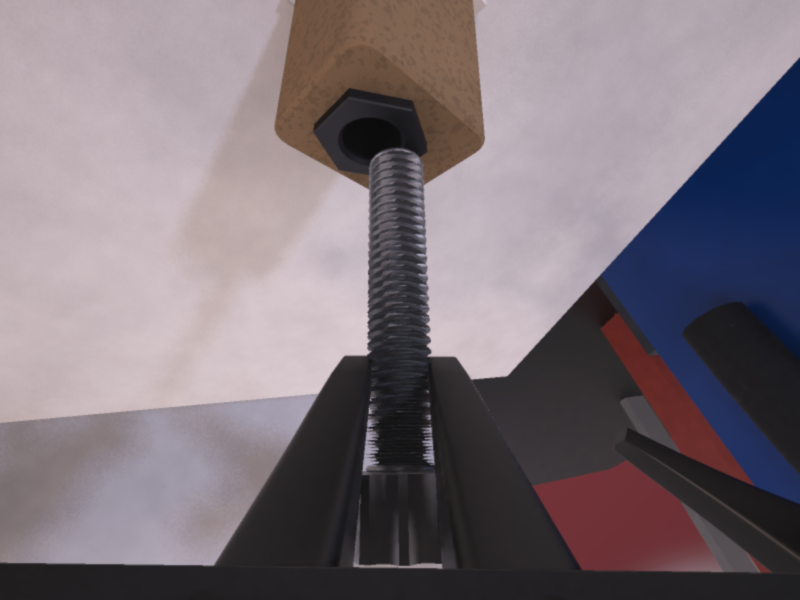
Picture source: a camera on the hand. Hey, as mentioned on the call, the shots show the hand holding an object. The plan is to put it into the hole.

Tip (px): [396, 165]
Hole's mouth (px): [371, 143]
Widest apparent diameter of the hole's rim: 60 px
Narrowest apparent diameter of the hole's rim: 43 px
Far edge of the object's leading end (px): [395, 180]
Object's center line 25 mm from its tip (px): [397, 239]
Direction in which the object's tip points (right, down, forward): [-0.02, -0.92, 0.38]
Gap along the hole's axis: 2 mm
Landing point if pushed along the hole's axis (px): [396, 159]
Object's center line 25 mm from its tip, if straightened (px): [394, 239]

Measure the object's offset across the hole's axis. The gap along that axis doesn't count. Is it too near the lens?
No

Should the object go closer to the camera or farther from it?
Closer

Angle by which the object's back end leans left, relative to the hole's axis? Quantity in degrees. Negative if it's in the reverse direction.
-2

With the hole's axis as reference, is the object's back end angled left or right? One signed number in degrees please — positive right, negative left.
2
